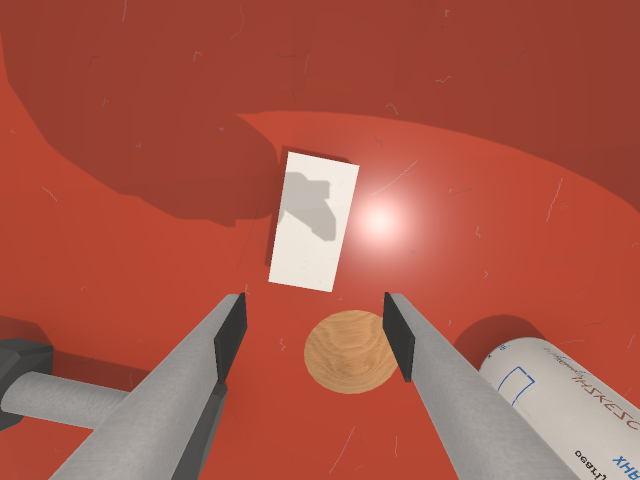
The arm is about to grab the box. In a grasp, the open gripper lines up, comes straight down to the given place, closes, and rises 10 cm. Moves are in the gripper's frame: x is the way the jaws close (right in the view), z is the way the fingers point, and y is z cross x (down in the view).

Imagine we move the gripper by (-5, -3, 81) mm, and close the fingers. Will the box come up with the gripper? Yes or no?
Yes

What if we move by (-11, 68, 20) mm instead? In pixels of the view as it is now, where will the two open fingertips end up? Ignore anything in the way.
(243, 413) and (343, 411)

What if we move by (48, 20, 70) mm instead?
(352, 283) and (431, 283)

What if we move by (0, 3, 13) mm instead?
(254, 301) and (375, 300)

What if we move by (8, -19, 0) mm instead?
(266, 261) and (409, 261)

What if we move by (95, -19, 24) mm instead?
(475, 242) and (587, 242)

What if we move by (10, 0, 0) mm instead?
(274, 310) and (410, 309)

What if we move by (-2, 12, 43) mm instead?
(263, 289) and (357, 289)
